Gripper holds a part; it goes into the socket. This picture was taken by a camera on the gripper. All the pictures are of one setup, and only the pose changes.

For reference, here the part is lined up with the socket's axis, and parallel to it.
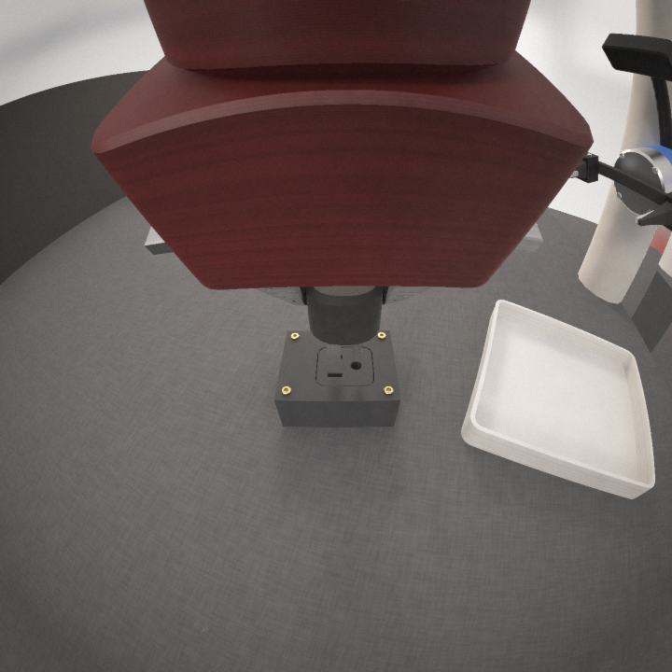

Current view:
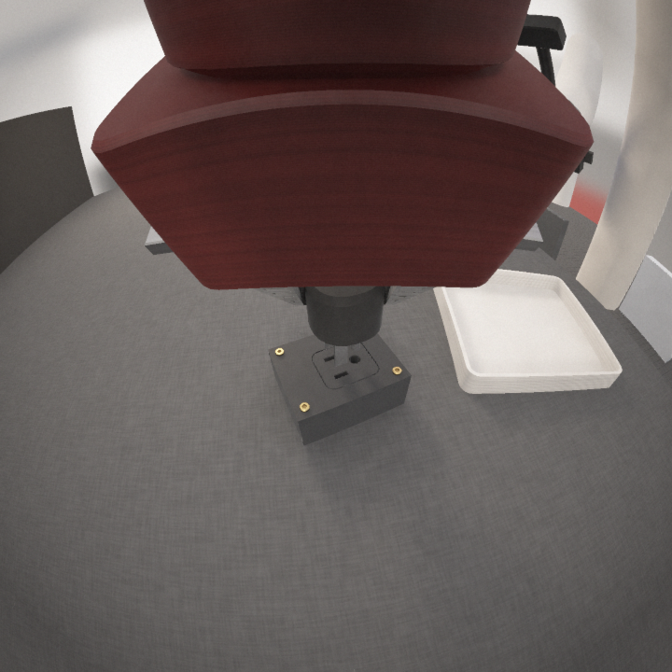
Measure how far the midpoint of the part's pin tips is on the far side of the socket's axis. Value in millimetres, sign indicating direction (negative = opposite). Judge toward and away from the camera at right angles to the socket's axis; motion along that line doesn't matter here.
0
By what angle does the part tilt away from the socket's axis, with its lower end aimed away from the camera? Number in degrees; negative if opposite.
0

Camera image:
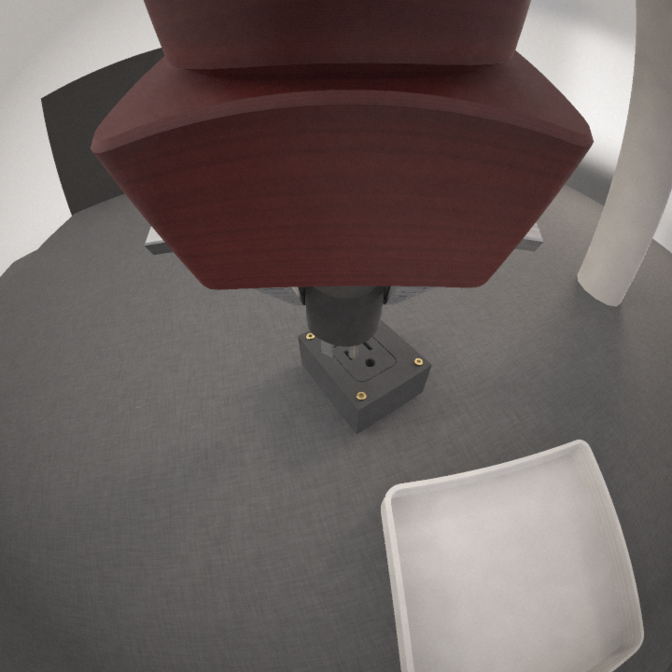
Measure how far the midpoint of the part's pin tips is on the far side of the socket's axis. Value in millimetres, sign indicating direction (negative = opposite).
-8
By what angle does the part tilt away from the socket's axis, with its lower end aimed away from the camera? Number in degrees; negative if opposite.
1

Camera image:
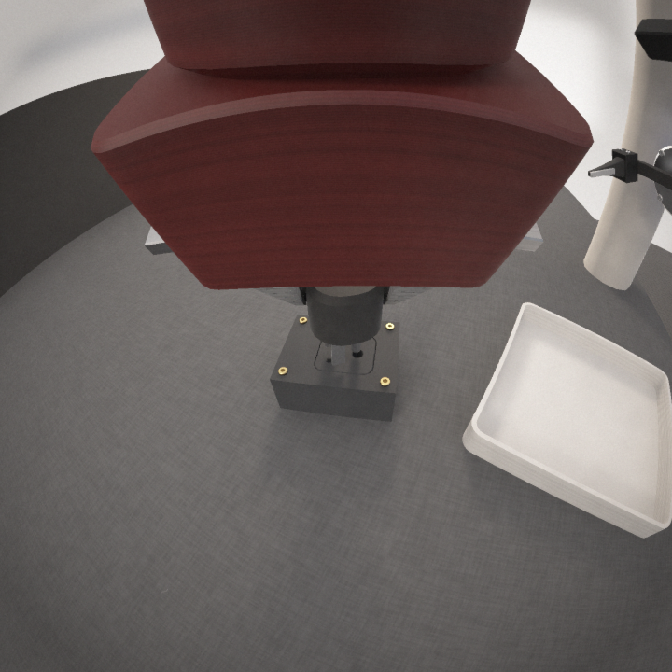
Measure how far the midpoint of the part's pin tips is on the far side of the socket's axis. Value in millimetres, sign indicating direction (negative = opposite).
-3
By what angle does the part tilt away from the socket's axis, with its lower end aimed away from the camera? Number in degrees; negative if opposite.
0

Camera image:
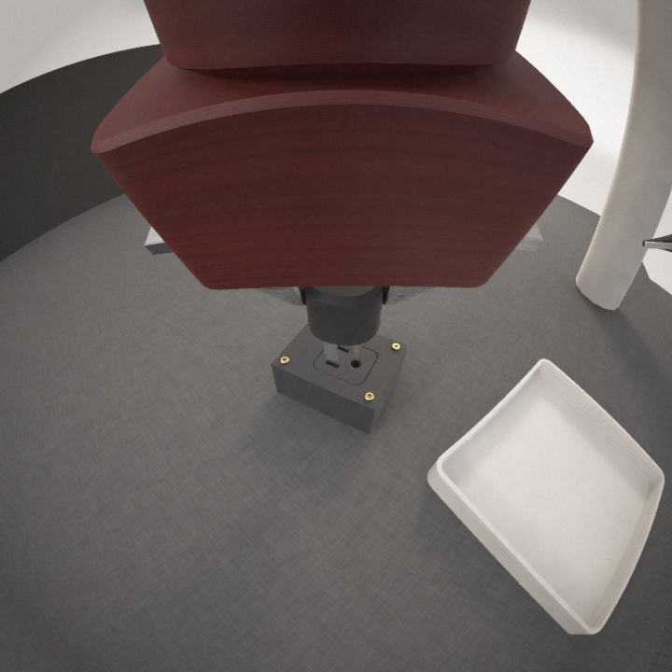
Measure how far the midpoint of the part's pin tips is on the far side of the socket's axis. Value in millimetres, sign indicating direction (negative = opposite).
-7
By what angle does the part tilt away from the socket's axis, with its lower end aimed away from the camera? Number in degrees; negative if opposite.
0
